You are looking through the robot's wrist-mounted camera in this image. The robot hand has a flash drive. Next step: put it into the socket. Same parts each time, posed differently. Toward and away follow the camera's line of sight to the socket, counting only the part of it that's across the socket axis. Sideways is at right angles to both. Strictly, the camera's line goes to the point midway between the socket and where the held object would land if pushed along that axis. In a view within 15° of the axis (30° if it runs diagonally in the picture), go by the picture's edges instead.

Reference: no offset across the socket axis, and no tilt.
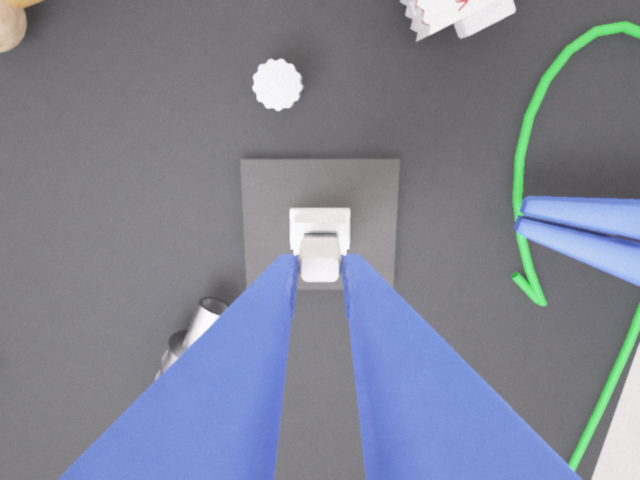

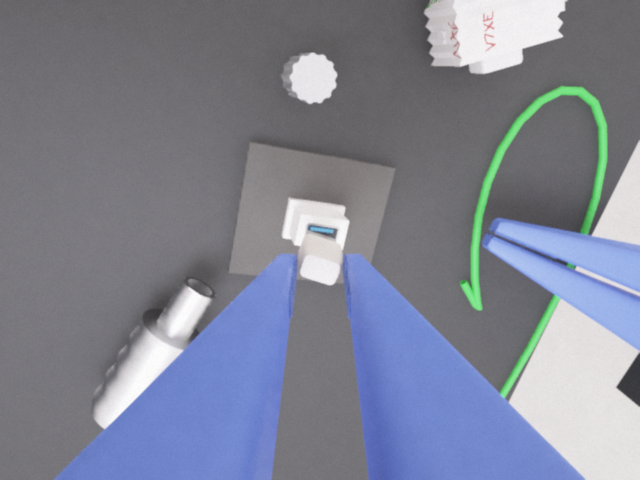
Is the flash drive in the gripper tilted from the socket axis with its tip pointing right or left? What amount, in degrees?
right, 14.3 degrees
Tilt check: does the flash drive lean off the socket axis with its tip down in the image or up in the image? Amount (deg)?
down, 3.1 degrees
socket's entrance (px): (322, 232)

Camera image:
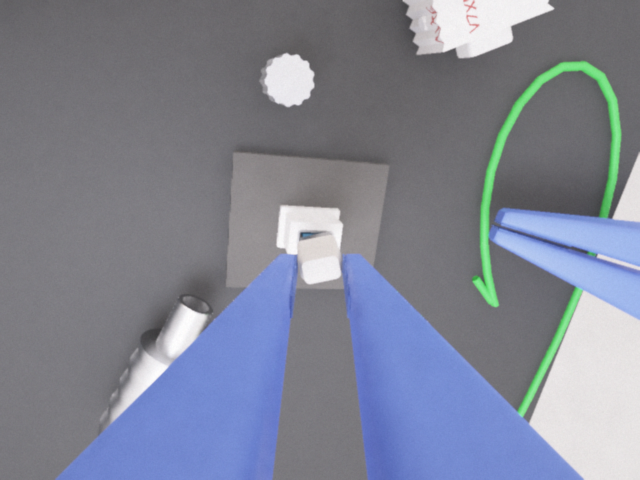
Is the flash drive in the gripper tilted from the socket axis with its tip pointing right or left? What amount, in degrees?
right, 8.6 degrees
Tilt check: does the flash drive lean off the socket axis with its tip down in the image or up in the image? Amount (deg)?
down, 1.3 degrees
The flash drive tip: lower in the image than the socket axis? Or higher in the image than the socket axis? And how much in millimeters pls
0.0 mm
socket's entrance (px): (315, 238)

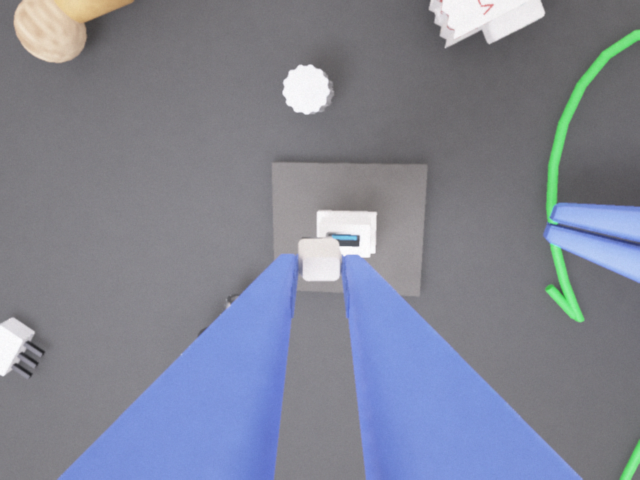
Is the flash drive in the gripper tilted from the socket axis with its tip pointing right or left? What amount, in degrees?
left, 9.4 degrees
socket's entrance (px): (344, 240)

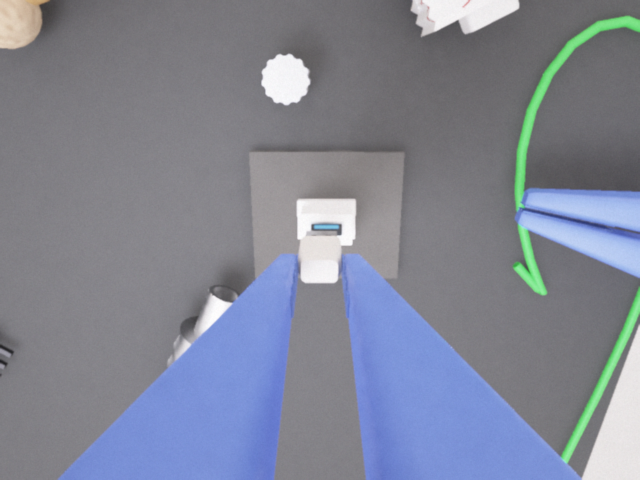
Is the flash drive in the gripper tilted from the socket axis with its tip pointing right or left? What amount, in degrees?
right, 0.7 degrees
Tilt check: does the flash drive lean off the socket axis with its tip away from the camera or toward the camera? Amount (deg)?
toward, 2.1 degrees
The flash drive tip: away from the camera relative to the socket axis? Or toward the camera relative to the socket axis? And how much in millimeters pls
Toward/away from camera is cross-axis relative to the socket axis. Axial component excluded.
0.0 mm
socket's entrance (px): (326, 229)

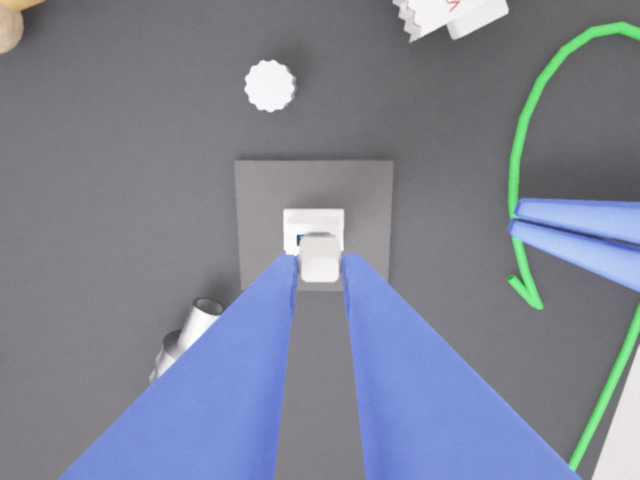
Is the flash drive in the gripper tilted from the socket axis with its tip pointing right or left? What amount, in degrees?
left, 1.2 degrees
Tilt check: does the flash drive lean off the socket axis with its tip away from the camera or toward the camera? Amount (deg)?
0.0 degrees
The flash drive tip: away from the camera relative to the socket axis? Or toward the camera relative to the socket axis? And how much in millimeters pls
toward, 0.7 mm
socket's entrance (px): (312, 240)

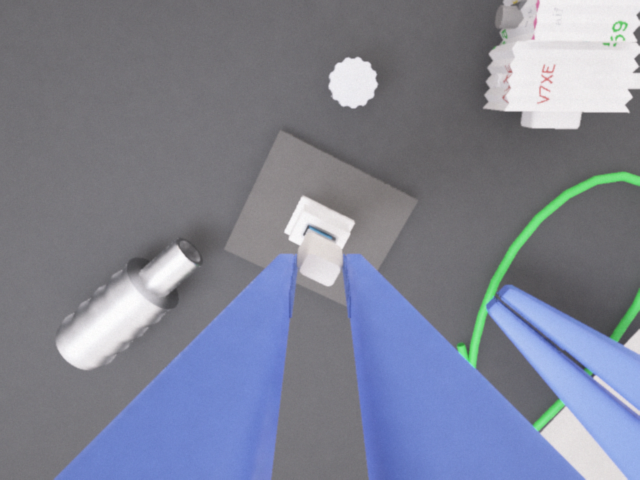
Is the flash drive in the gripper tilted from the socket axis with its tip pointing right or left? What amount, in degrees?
left, 0.1 degrees
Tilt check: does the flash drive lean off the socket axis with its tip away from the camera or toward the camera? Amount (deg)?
away, 0.3 degrees
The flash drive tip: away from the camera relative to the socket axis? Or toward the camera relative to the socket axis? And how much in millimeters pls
away, 0.1 mm
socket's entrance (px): (319, 236)

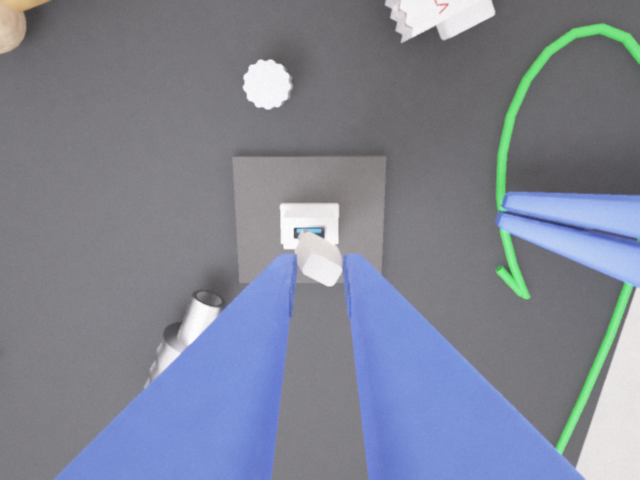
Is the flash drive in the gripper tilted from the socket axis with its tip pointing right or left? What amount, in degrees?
left, 5.6 degrees
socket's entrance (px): (308, 233)
